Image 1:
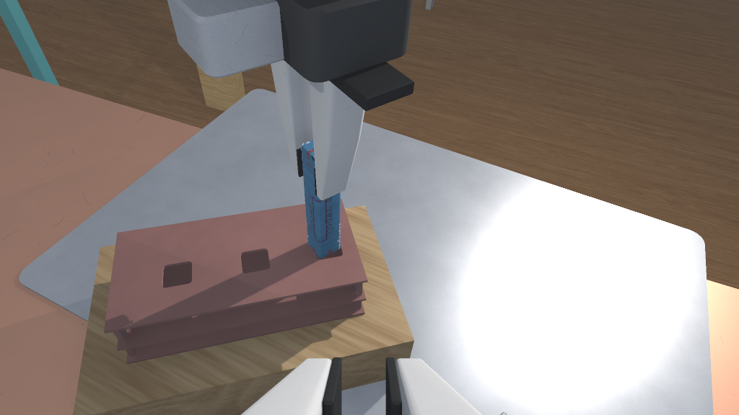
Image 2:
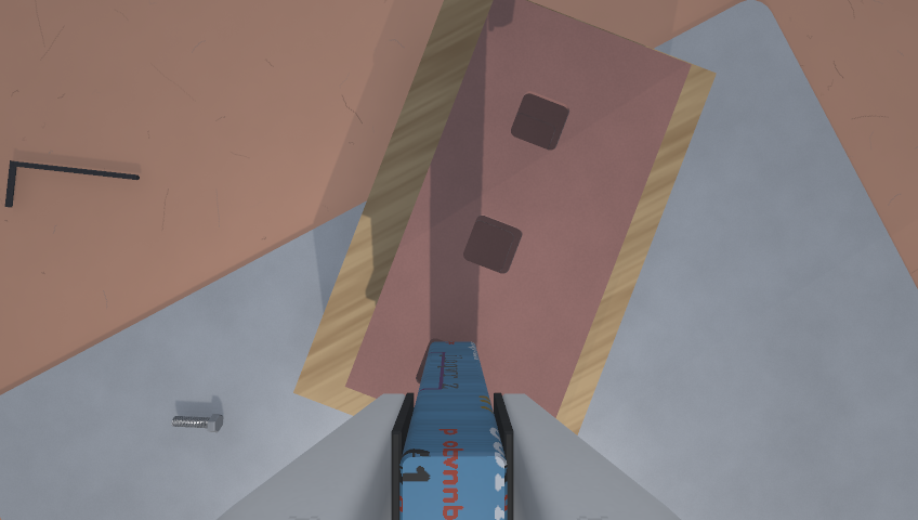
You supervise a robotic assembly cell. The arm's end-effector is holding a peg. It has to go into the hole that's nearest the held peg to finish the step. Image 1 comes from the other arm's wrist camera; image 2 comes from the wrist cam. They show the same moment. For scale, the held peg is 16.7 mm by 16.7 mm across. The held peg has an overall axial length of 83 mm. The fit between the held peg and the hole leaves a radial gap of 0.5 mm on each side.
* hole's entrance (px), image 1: (327, 247)
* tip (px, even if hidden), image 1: (324, 245)
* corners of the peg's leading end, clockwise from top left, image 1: (307, 243), (327, 233), (340, 248), (320, 258)
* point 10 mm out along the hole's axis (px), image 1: (327, 238)
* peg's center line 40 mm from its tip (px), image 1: (322, 203)
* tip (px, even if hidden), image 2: (452, 364)
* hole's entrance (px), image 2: (445, 367)
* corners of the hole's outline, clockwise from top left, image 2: (431, 336), (476, 353), (459, 399), (413, 381)
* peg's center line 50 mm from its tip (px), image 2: (453, 420)
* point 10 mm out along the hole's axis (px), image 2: (444, 375)
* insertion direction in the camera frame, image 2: [0.00, 0.00, 1.00]
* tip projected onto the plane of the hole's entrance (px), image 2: (452, 364)
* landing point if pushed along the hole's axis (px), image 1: (324, 245)
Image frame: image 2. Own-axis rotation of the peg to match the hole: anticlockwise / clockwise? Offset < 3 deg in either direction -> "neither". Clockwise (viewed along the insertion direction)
clockwise
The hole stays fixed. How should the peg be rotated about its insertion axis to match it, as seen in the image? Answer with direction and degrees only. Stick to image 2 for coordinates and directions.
clockwise 21.0 degrees
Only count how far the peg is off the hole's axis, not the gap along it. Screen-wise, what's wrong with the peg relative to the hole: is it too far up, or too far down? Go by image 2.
It's too far up on the screen.
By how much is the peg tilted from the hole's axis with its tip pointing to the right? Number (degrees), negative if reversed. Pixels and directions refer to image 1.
0.1
